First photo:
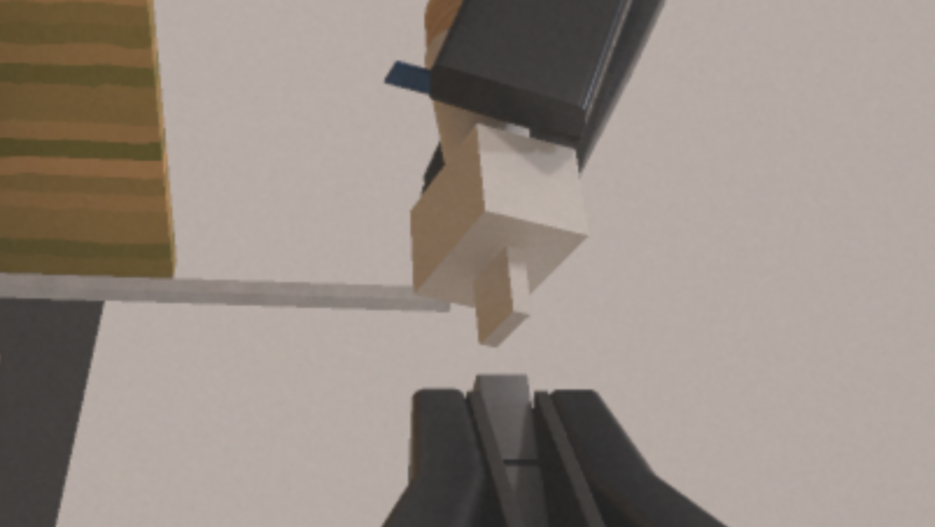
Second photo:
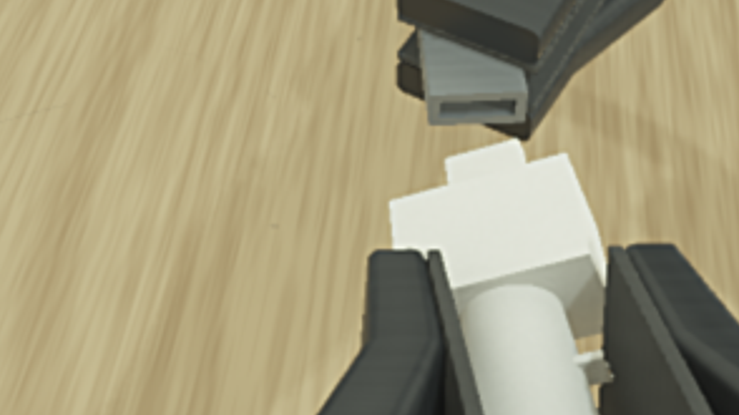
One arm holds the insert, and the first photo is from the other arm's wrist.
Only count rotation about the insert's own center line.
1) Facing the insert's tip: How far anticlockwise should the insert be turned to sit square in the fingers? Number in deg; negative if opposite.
22
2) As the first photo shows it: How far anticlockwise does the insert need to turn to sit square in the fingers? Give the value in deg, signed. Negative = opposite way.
22
